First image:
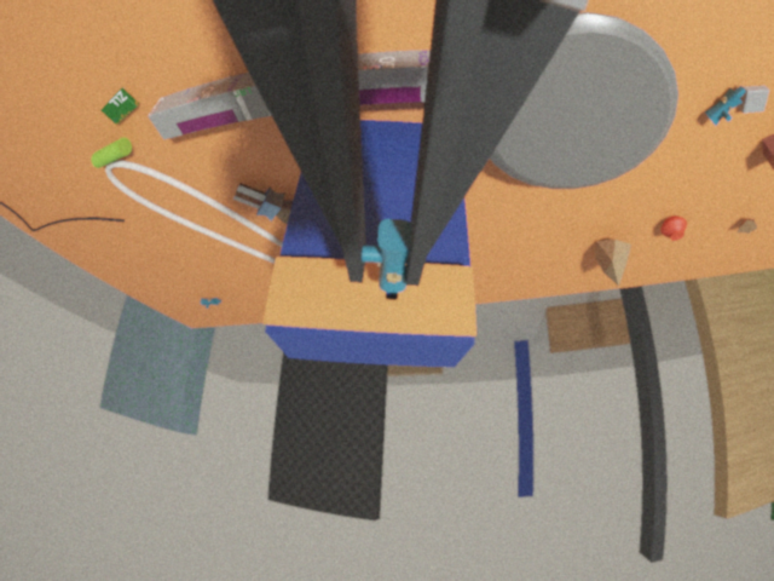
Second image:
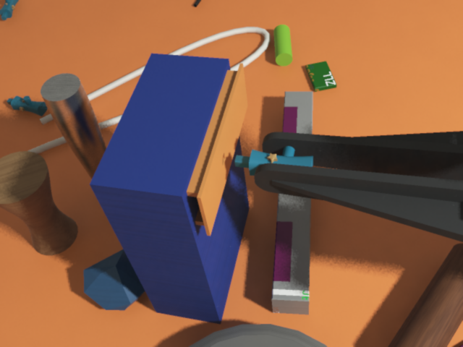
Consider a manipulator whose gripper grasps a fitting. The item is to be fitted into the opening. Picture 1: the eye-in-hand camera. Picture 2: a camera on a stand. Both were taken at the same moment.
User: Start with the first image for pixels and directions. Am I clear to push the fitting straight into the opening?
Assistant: Yes. It's lined up and straight, so slide it straight in.

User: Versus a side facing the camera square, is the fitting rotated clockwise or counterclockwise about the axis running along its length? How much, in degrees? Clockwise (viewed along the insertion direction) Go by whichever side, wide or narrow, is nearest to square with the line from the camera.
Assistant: Can't tell exactly from this view: probably between 12° clockwise and 17° counterclockwise. A closer look or another angle would help.

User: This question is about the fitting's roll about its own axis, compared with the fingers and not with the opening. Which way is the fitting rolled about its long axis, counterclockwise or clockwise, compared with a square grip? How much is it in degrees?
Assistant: Unclear from this view: somewhere between 6° clockwise and 23° counterclockwise. A closer look or another angle would help.
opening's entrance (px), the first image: (391,293)
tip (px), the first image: (392,287)
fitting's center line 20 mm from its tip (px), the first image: (394,260)
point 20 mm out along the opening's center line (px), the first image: (393,268)
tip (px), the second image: (235,160)
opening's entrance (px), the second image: (223,159)
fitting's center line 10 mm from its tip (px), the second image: (257,163)
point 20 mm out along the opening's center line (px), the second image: (266,164)
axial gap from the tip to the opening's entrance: 6 mm
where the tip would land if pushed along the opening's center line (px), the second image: (223,159)
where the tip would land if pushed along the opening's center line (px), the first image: (391,293)

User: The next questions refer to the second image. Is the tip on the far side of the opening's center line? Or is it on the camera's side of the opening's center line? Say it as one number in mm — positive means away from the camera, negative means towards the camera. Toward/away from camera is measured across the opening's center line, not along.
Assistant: 0

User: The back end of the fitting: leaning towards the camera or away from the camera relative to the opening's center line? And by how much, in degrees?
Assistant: 0°
